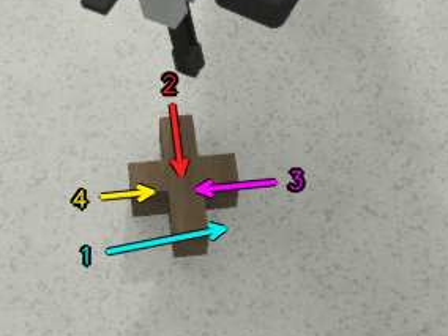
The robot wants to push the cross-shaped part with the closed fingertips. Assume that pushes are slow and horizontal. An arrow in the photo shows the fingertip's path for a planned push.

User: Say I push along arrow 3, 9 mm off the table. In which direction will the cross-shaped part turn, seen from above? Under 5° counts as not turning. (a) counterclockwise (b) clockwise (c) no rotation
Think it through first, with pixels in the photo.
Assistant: The push goes from (274, 182) to (198, 189).
In the photo, it goes mostly left.
The center of mass is at (182, 185). Projected to the push's height, it's at (182, 191).
The push's line passes through the center of mass.
Pushing left, through the center of mass, slides it with almost no turn.
Answer: c
